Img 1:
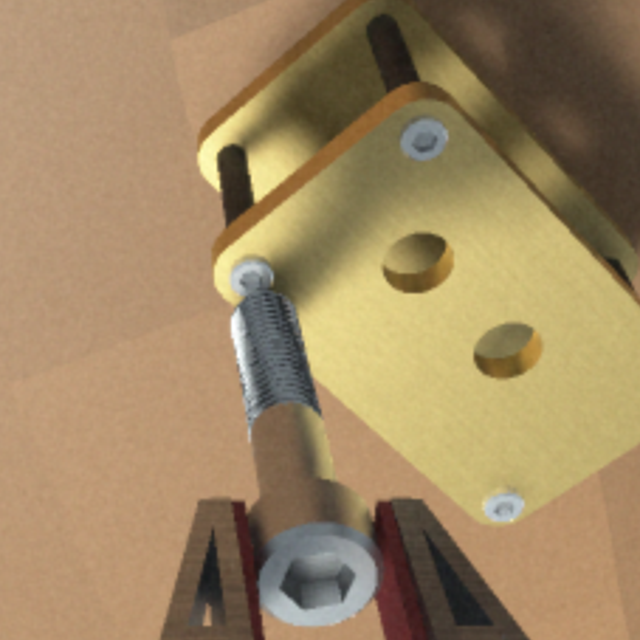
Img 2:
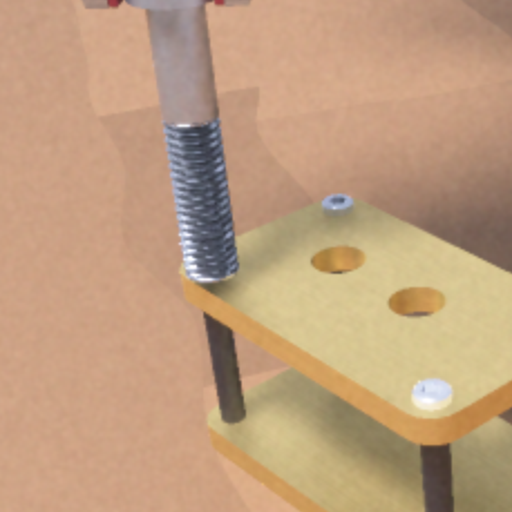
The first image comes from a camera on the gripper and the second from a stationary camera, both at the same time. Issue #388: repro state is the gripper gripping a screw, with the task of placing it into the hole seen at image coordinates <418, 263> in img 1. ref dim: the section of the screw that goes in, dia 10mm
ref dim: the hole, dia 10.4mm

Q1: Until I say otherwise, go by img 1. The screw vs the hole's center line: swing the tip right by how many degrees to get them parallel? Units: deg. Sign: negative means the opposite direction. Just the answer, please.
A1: 1
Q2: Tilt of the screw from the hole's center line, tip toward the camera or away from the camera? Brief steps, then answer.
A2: Tip at (263, 318)
50 mm back along its center line: (307, 529)
If it were straight, that would be at (303, 551)
The difference has a component of 19.4 px toward the camera
At about 6.19 px/mm, that's 19.4 / 6.19 = 3.1 mm
Its back end leans asin(3.1 / 50) = 4° that way, so its tip points away from the camera
Answer: Away
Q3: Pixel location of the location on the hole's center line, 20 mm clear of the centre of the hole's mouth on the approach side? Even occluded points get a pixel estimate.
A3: (444, 342)
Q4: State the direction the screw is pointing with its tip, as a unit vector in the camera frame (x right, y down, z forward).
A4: [0.00, -0.56, 0.83]
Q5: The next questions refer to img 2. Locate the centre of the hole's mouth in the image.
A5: (338, 259)
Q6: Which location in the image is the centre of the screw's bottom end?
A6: (212, 271)
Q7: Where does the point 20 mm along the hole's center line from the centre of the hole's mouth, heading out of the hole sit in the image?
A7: (328, 162)
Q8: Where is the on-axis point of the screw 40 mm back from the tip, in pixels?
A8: (182, 57)
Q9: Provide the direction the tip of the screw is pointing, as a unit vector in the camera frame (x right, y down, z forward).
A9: [0.02, 0.86, 0.51]
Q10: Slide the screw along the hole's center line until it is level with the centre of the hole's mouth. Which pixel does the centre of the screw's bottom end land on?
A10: (214, 283)
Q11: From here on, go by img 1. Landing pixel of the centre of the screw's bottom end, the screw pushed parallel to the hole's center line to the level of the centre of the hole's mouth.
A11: (262, 309)
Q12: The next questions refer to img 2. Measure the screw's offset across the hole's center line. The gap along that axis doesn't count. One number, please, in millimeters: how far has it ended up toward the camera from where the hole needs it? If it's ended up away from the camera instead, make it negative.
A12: +3.3 mm
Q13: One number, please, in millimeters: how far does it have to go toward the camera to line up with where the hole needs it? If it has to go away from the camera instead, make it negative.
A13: -3.3 mm
